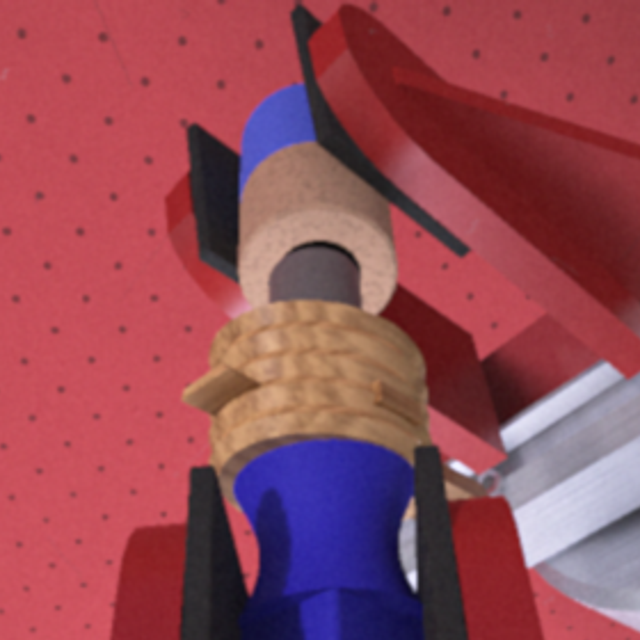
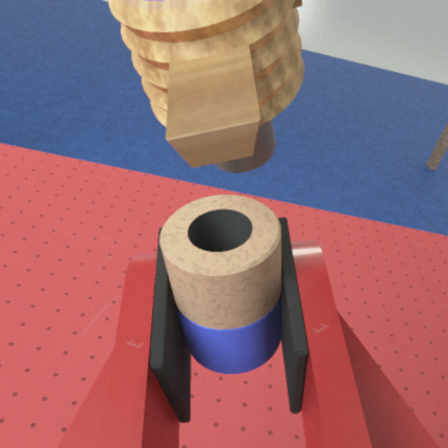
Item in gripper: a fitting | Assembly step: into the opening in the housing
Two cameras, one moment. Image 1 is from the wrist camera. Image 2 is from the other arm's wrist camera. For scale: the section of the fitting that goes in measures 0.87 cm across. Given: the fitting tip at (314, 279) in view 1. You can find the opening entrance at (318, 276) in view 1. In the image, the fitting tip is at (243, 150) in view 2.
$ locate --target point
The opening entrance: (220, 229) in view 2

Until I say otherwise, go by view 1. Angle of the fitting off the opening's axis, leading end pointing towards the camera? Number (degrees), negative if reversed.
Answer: 11
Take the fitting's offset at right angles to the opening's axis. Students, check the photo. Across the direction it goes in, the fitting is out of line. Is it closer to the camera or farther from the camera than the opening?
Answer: Closer
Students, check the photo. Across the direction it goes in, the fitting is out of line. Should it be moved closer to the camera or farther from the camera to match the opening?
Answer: Farther
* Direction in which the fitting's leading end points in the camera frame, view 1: [-0.05, -0.91, 0.42]
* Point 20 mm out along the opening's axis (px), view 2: (200, 86)
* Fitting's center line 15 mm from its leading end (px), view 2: (215, 39)
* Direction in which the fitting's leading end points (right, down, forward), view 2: [0.19, 0.58, 0.79]
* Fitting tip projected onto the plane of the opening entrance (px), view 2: (247, 204)
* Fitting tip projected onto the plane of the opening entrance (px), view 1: (310, 223)
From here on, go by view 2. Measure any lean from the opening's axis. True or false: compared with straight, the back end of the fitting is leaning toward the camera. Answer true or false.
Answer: true
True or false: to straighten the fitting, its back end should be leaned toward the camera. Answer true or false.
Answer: false
